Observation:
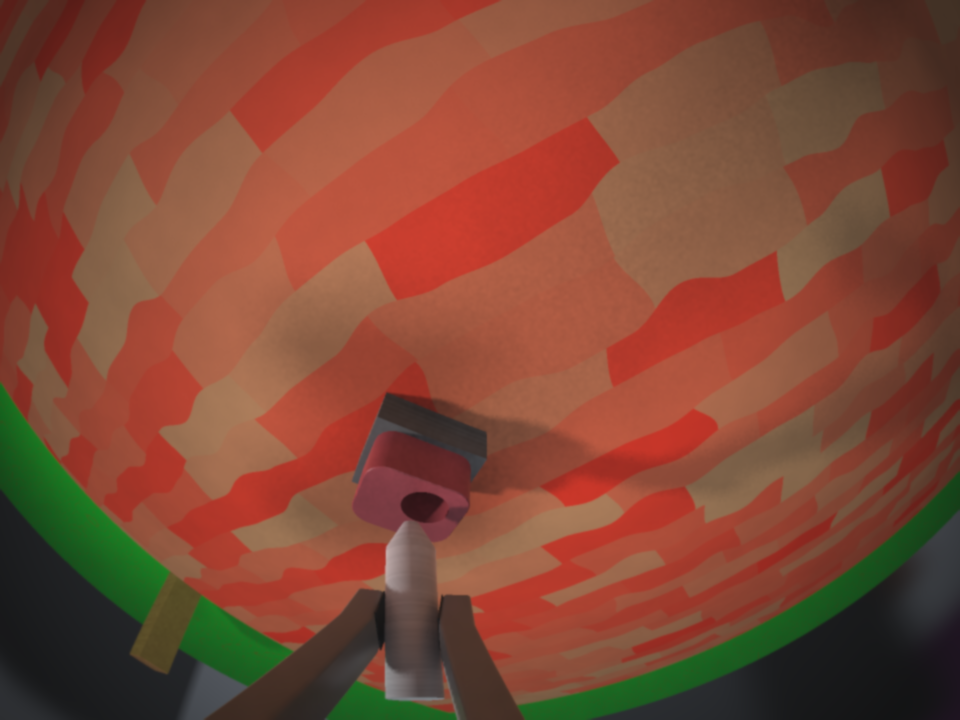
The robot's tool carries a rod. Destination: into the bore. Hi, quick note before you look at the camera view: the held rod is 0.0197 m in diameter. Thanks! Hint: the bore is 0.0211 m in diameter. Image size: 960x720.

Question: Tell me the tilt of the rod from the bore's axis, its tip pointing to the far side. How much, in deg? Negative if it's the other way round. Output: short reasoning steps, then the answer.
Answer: If it were straight, the rod would be seen about 53° from end-on
It's seen about 61° from end-on
Its rear end leans 61 - 53 = 8° to the far side, so its tip points to the near side
So: -8

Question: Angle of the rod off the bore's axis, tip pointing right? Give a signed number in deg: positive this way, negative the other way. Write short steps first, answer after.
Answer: Tip at (410, 524)
50 mm back along its center line: (412, 641)
If it were straight, that would be at (394, 633)
The difference has a component of 19.4 px right
At about 2.92 px/mm, that's 19.4 / 2.92 = 6.6 mm
Its rear end leans asin(6.6 / 50) = 8° that way, so its tip points left
So: -8

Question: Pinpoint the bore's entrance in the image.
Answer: (424, 508)

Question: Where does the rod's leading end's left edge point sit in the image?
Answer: (402, 524)

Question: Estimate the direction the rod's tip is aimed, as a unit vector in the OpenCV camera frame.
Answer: [-0.10, -0.61, 0.78]

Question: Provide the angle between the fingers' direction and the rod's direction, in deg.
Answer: 38 degrees

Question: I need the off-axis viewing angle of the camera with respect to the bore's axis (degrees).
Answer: 50 degrees

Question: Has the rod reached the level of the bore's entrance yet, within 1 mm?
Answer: no

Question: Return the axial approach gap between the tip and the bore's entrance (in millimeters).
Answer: 9.6 mm

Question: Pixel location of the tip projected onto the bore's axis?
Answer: (422, 525)

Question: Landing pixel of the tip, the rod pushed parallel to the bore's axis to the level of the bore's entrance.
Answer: (413, 507)
